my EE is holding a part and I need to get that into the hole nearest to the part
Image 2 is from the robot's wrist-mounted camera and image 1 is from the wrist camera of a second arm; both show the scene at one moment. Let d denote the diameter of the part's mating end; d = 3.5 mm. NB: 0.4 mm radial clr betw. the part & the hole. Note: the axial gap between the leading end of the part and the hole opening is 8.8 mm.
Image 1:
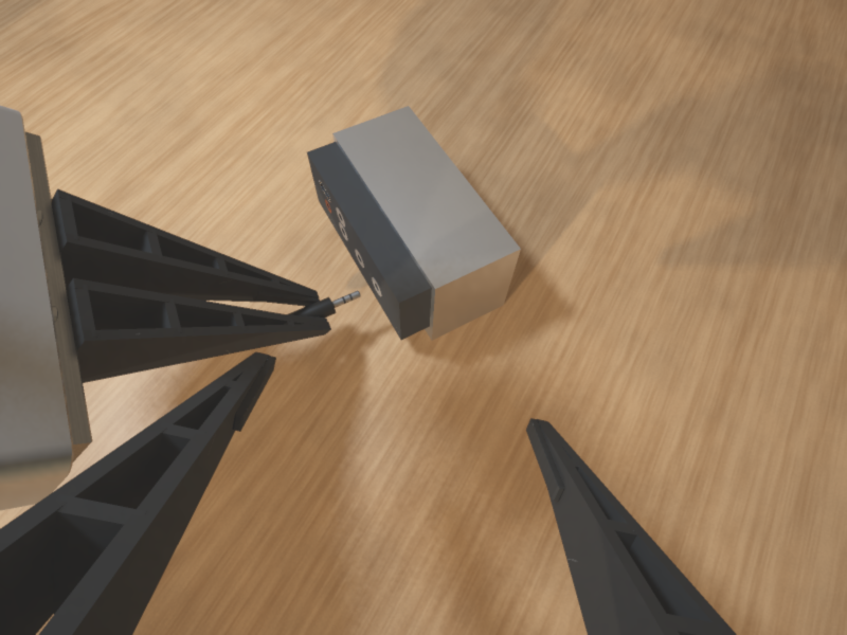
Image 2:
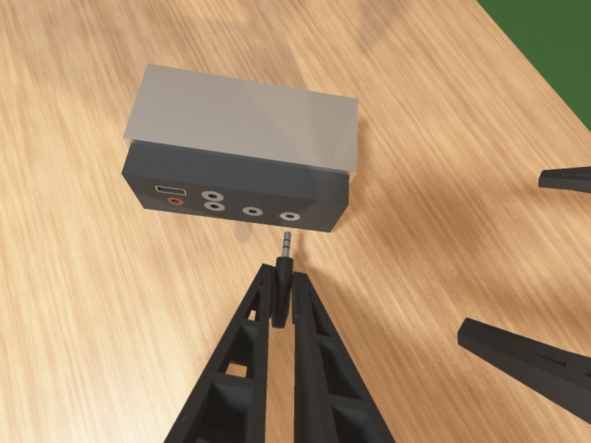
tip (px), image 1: x=359, y=293
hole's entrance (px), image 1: x=376, y=287
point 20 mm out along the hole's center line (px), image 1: x=338, y=304
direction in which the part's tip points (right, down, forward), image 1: [0.88, -0.40, 0.27]
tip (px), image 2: x=287, y=232
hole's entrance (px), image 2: x=290, y=216
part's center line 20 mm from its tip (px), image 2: x=283, y=271
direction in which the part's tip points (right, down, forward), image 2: [0.09, -0.90, 0.42]
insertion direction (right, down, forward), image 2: [0.08, -0.92, 0.39]
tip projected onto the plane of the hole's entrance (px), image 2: x=289, y=215
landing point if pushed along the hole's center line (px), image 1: x=376, y=285
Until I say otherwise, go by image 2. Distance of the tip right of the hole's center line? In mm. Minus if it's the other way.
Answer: 0
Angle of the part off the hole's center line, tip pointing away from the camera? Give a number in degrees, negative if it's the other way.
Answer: 2
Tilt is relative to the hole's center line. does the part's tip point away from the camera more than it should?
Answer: yes
